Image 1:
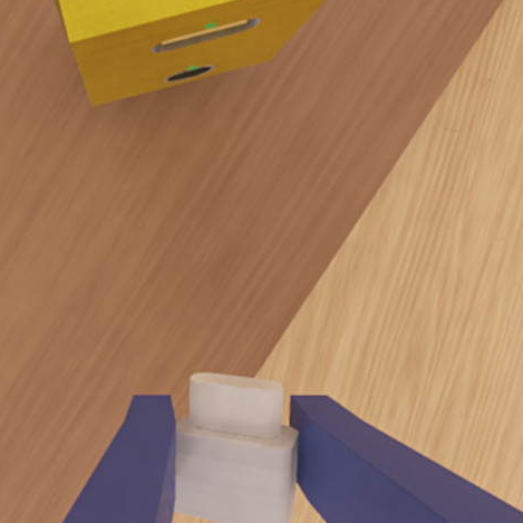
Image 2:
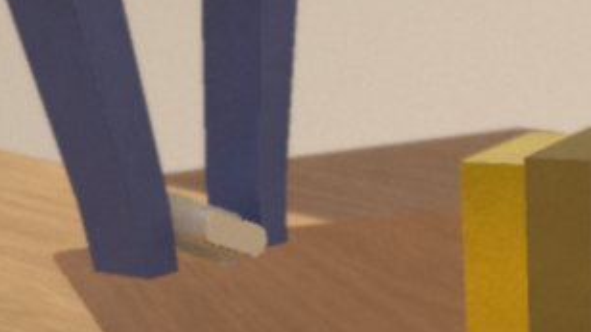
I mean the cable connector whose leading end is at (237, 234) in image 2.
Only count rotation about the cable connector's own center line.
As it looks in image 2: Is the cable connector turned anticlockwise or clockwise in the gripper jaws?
clockwise
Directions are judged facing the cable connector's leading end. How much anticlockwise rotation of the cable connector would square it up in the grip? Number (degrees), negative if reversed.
24
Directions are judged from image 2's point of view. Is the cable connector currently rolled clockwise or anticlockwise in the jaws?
clockwise
